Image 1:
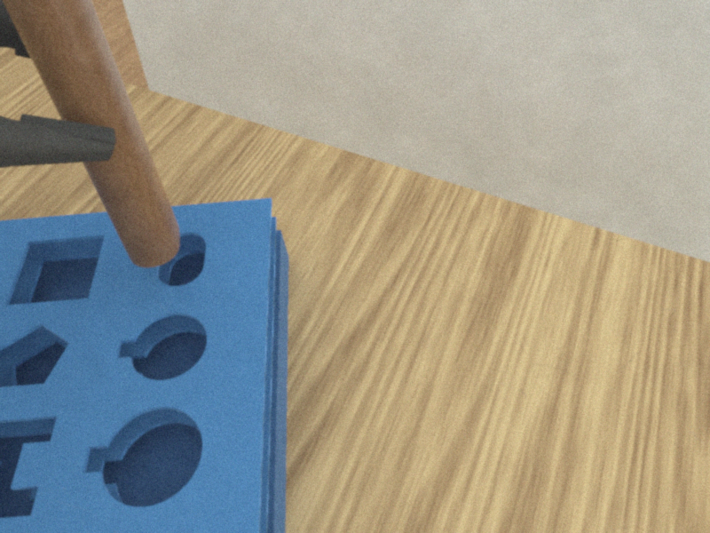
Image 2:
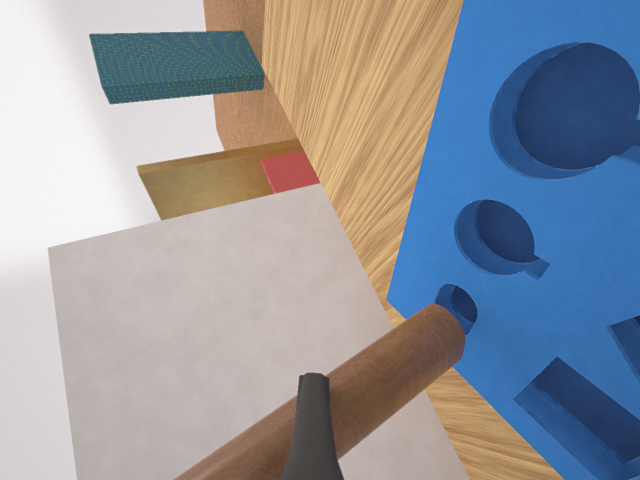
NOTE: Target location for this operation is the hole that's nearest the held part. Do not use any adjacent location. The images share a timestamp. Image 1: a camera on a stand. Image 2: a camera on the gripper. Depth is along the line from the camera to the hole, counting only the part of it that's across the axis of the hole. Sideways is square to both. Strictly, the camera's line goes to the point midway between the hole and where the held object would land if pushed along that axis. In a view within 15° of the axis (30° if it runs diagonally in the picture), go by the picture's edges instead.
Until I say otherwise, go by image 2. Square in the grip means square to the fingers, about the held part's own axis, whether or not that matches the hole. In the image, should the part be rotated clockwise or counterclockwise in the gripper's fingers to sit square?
counterclockwise
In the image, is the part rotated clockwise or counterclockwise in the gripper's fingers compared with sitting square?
clockwise
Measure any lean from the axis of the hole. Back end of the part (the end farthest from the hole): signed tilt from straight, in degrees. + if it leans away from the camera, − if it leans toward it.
6°
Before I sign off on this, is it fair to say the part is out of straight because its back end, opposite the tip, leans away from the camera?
Yes
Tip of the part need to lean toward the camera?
No
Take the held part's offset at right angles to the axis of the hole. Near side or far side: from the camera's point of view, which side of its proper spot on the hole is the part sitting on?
Near side
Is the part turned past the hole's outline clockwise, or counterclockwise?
counterclockwise
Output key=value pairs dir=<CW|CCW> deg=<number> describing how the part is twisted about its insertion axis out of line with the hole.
dir=CCW deg=9
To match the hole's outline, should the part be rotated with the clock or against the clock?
with
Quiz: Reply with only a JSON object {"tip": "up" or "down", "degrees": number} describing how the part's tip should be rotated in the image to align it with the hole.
{"tip": "down", "degrees": 2}
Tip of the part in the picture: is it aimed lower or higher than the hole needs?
higher
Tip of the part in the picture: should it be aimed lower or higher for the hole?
lower
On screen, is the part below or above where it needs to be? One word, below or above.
below
